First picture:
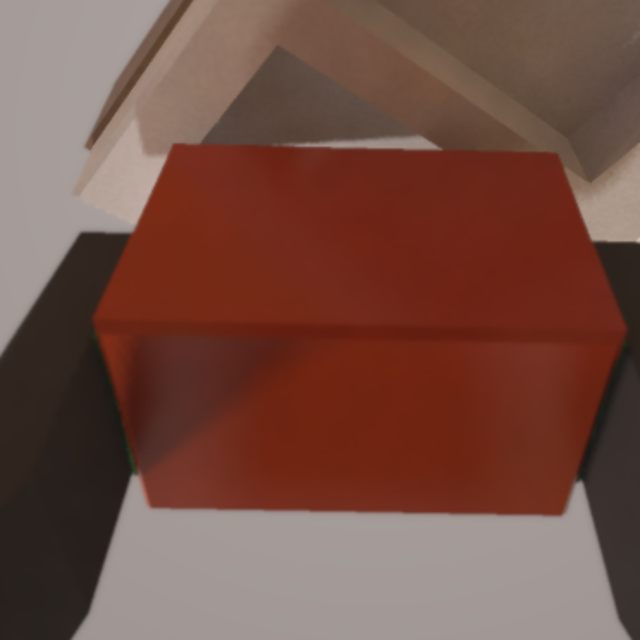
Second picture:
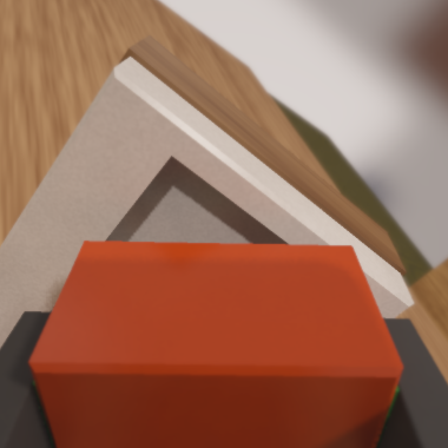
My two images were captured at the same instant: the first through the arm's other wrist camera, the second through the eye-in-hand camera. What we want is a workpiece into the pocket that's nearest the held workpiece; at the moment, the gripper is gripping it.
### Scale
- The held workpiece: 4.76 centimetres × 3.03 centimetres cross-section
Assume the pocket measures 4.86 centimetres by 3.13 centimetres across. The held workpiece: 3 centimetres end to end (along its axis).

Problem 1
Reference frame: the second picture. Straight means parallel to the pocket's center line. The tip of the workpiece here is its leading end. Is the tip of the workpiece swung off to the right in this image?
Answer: No.
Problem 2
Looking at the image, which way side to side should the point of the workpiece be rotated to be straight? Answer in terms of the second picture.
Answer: Right
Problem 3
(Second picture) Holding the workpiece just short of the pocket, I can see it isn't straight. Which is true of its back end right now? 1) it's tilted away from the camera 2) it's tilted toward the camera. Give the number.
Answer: 1
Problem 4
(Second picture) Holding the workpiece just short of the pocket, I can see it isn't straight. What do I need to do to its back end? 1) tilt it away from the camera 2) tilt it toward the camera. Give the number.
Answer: 2
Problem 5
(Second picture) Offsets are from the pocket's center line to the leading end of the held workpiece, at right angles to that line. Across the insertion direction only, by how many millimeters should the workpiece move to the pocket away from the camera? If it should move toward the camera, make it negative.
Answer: -1.0 mm
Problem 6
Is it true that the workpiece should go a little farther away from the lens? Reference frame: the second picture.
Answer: No
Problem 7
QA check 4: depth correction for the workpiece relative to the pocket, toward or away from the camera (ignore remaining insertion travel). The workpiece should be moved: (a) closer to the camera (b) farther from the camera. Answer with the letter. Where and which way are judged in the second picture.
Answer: a
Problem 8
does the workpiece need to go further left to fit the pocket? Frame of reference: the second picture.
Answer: no
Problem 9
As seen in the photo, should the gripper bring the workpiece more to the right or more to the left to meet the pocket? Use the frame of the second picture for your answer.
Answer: It should bring it more to the right.
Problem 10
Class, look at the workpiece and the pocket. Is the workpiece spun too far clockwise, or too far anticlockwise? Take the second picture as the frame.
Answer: anticlockwise
